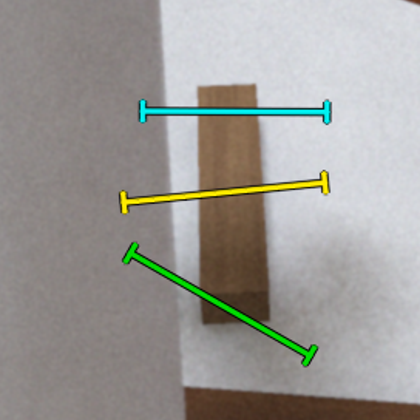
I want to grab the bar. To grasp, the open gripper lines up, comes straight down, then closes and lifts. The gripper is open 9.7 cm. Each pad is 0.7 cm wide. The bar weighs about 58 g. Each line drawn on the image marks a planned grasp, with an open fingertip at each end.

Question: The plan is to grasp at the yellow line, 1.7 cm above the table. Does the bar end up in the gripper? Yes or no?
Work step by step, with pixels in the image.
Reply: Open fingertips: (123, 202) and (324, 182)
Way in: clear.
The fingers overlap it by 0.7 cm from their tips.
Width at the pads: 3.0 cm
Once gripped, the pads press on it head-on.
Weight: about 58 g
Center of mass: (231, 196), 0.1 cm horizontally from the middle of where it's gripped
The pads can hold that.
Answer: Yes
